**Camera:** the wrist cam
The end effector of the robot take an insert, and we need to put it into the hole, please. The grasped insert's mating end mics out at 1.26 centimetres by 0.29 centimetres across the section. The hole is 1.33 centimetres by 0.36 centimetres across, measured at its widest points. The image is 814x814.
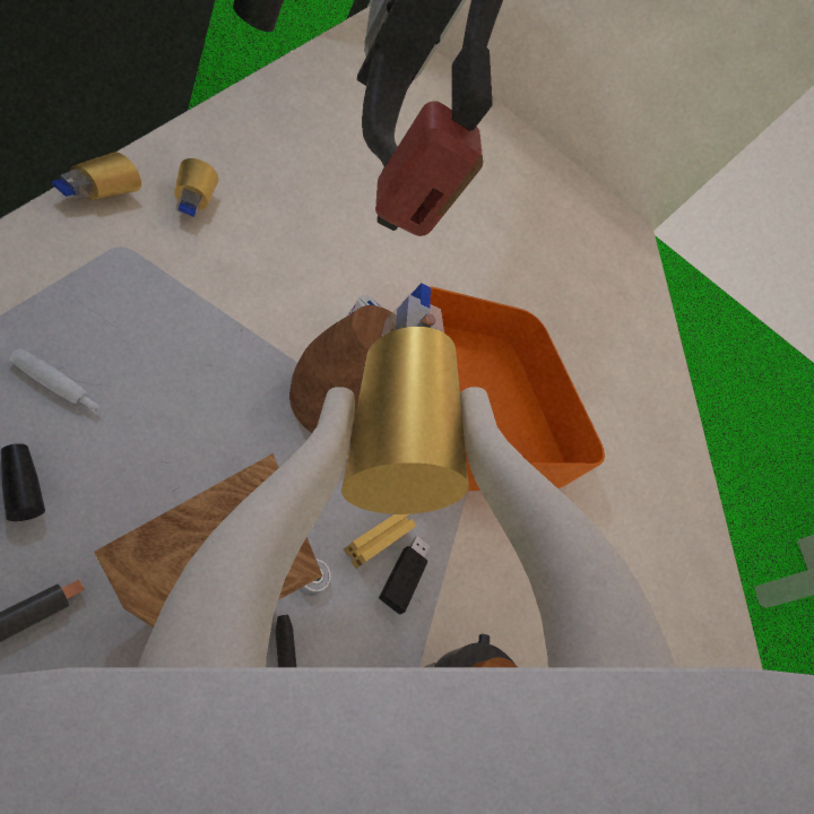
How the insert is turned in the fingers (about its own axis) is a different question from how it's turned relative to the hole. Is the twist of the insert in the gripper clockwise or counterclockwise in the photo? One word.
clockwise
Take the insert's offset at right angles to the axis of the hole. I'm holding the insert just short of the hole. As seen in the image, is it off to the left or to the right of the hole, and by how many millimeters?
To the left, 3.7 mm
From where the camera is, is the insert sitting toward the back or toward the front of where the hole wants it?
back
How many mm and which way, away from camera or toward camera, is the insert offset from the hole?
1.8 mm away from the camera.
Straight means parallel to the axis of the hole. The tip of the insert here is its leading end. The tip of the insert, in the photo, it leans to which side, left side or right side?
right
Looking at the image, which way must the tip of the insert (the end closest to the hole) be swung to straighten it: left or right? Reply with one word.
left
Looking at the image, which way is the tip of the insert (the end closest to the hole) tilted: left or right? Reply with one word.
right
